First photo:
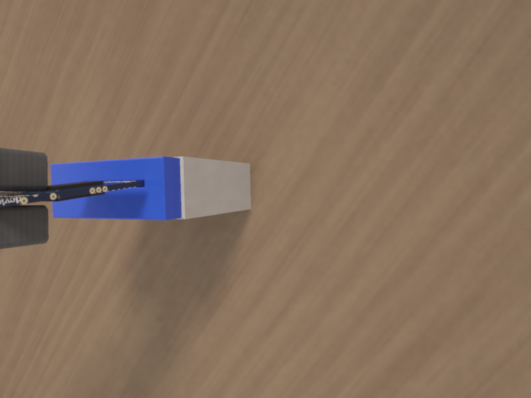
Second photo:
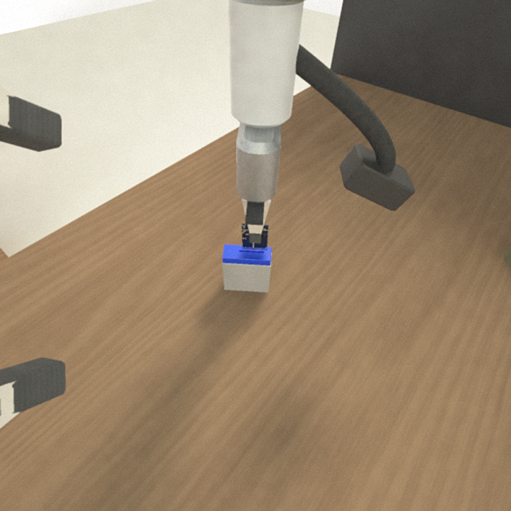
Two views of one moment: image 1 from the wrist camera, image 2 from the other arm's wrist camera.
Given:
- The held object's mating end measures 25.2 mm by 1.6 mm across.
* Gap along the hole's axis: 3.6 mm
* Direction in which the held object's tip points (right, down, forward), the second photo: [-0.01, 0.57, 0.82]
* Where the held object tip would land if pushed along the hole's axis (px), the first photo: (119, 184)
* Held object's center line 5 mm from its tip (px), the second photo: (254, 246)
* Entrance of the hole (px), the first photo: (112, 184)
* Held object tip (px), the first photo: (110, 184)
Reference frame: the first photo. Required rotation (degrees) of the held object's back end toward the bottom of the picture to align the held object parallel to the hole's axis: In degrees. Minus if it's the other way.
-6
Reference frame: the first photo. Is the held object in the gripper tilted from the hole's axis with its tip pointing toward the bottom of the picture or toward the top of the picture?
Up
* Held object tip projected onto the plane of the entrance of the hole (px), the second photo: (254, 251)
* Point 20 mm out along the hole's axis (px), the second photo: (251, 238)
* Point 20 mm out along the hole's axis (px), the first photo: (53, 184)
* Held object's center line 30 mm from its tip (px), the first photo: (7, 197)
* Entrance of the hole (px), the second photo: (251, 251)
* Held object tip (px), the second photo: (254, 249)
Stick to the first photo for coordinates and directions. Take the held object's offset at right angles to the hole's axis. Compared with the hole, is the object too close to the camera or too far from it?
Too close
